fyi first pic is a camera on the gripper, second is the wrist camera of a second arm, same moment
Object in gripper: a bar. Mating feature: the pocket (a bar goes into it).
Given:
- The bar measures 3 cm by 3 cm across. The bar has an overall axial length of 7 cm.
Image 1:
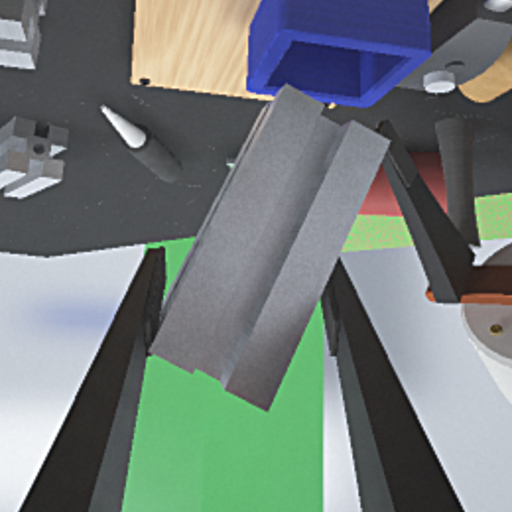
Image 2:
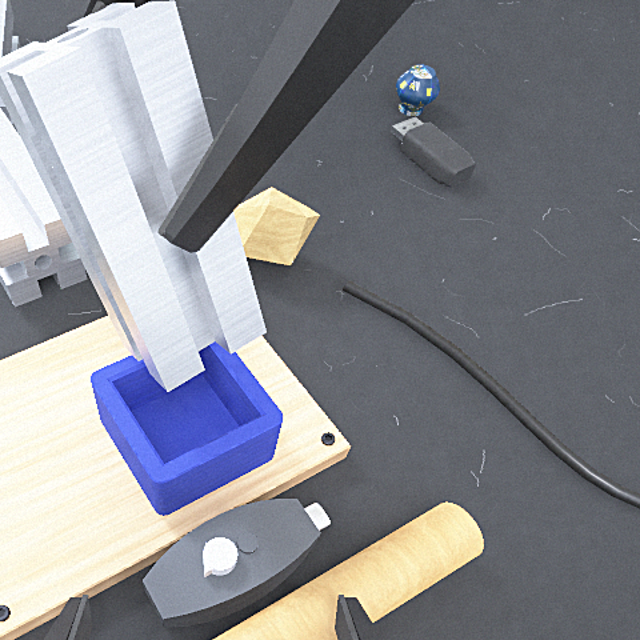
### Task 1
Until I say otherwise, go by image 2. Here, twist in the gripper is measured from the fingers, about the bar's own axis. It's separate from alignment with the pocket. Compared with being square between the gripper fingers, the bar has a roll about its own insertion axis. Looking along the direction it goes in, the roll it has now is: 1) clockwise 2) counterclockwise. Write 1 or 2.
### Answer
1
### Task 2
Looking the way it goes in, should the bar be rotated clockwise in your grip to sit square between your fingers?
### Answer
No
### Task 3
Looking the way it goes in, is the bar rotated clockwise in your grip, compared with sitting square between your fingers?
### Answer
Yes
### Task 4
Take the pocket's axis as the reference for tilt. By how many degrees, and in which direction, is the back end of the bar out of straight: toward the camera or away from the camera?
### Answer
16°, away from the camera
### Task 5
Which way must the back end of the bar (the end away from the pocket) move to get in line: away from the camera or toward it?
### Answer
Toward it
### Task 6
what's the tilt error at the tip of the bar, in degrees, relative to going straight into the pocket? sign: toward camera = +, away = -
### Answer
+16°
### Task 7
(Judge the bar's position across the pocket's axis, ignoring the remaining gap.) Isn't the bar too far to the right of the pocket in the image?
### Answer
Yes
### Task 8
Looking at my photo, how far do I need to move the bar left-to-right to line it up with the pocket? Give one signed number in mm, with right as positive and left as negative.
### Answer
-1.7 mm
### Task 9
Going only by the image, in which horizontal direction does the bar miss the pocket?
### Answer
Rightward
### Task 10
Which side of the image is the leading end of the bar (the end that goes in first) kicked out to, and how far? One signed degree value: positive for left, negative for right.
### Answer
-18°
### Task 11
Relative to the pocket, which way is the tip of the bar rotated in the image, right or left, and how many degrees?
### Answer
Right, 18 degrees
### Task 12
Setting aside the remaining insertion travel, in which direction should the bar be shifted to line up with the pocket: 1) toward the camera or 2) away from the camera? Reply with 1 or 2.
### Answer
1
